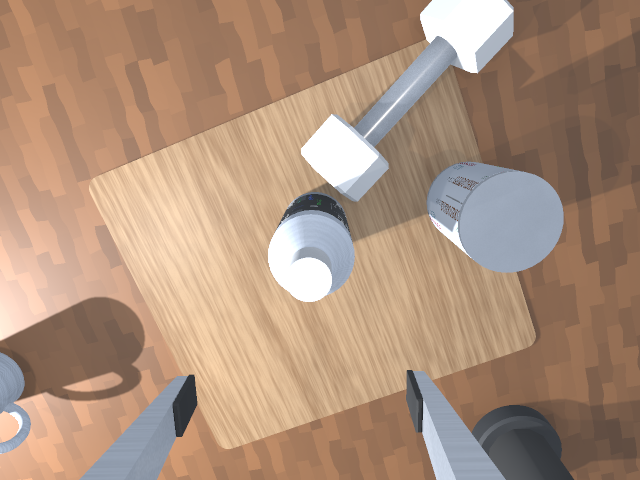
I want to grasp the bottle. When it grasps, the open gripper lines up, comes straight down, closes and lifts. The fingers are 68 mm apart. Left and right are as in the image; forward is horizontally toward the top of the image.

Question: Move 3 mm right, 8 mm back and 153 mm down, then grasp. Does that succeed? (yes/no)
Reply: yes
